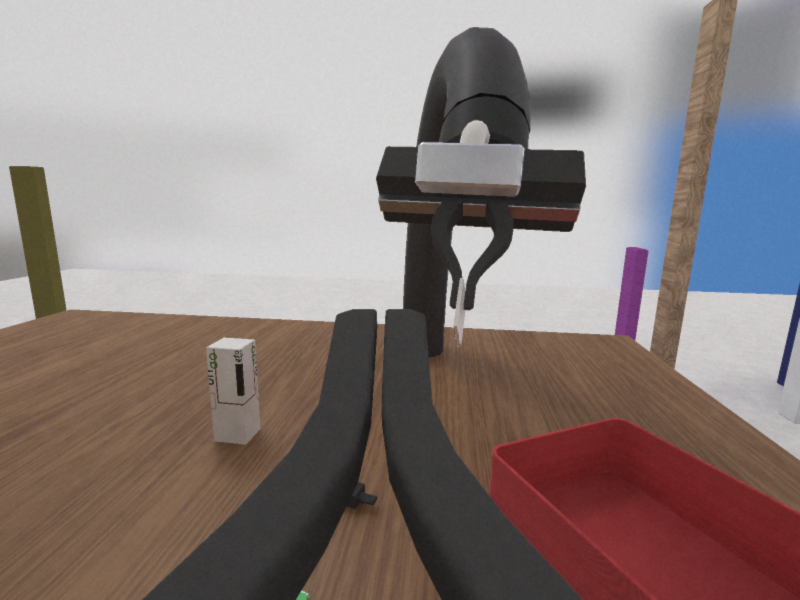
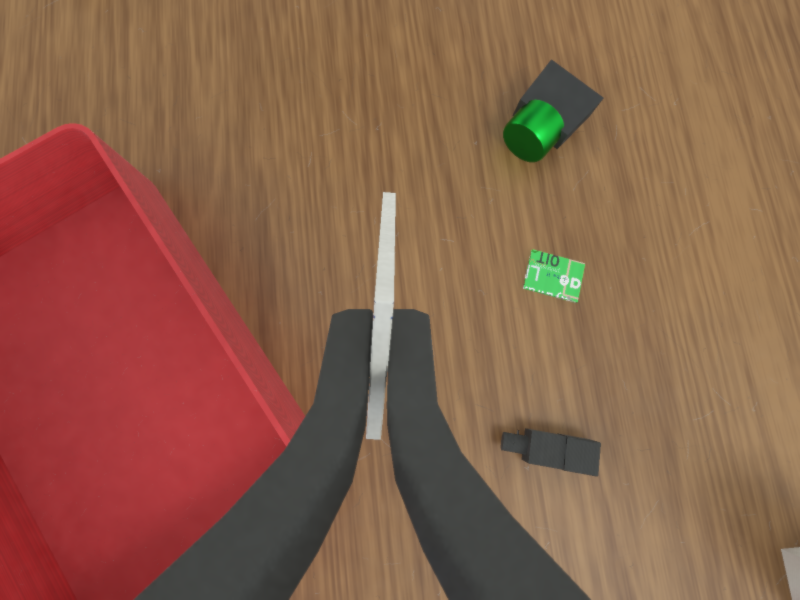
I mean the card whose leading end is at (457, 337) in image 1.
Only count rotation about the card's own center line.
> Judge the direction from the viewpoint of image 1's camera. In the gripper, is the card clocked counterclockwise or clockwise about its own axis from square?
counterclockwise
